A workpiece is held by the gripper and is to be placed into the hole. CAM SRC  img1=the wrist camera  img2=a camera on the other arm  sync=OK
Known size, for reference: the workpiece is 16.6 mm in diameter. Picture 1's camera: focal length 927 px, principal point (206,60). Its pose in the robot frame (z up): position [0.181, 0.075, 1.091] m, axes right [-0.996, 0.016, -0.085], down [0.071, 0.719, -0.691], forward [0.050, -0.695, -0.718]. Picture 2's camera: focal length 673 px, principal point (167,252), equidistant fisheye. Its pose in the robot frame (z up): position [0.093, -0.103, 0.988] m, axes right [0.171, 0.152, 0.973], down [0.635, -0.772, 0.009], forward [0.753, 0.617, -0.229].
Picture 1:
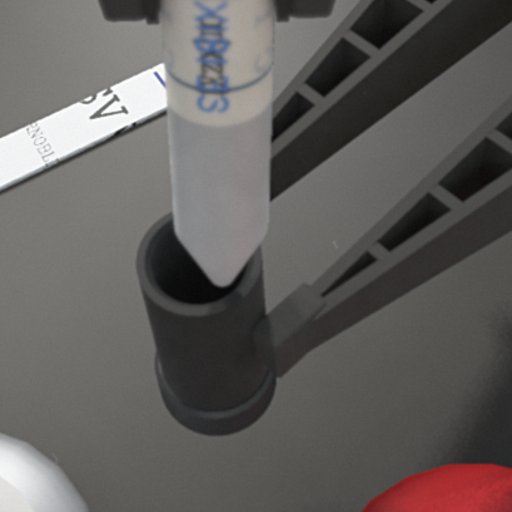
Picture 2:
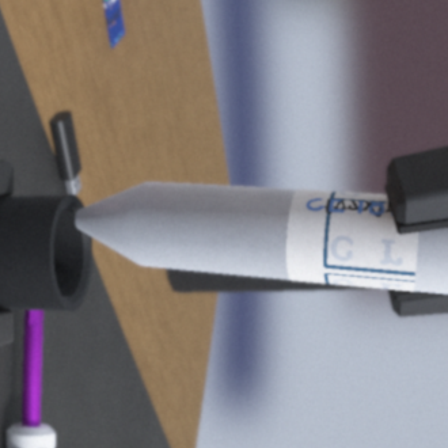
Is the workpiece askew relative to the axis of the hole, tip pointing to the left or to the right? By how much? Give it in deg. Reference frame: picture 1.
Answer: left, 4°
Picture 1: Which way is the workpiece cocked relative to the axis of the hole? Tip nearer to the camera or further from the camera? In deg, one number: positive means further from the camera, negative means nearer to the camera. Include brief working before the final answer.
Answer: If it were straight, the workpiece would be seen about 31° from end-on
It's seen about 39° from end-on
Its tail end leans 39 - 31 = 8° further from the camera, so its tip points nearer to the camera
Answer: -8
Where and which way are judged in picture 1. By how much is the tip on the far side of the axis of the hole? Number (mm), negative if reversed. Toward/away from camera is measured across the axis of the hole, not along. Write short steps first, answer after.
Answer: Picture 1: tip at (222,276), hole at (198,257)
Picture 2: tip at (80,219), hole at (73,252)
Let g be the gap along the axis, d the offset away from picture 1's camera, and s the offset to the right in picture 1
s ≈ 3.9 mm
In picture 1 it looks -4.1 mm out along the axis: 0.53 g + 0.85 d - 0.02 s = -4.1
In picture 2 it looks 1.4 mm out along the axis: 0.93 g - 0.2 d - 0.3 s = 1.4
Solving: g = 1.5 mm, d = -5.7 mm
Answer: -5.7
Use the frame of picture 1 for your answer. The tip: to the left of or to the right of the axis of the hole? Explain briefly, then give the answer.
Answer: Tip at (222,276), hole at (198,257)
Gap along the axis ≈ 1.6 mm
Pushed straight in, it lands at (222,281)
Its miss has a component of 20.4 px to the right
Scale that way ≈ 5.28 px/mm
Offset = 20.4 / 5.28 = 3.9 mm
Answer: right
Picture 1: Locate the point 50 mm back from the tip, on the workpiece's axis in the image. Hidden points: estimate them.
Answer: (218,64)
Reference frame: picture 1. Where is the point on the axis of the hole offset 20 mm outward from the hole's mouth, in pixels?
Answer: (189,197)
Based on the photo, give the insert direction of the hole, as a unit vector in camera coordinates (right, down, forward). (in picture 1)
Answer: [0.08, 0.69, 0.72]
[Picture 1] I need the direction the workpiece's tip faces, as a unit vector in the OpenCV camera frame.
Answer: [0.02, 0.79, 0.61]
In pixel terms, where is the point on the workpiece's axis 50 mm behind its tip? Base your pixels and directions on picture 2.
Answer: (323,236)
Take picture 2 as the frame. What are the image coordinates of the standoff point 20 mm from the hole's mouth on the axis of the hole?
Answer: (167,252)
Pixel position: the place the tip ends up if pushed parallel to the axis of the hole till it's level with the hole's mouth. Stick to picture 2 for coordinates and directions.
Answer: (73,219)
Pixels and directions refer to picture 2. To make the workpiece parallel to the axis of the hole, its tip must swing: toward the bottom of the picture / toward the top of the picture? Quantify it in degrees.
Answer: down, 4°
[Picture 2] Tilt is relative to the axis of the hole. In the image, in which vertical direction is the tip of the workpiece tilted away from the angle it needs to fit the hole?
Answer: Up
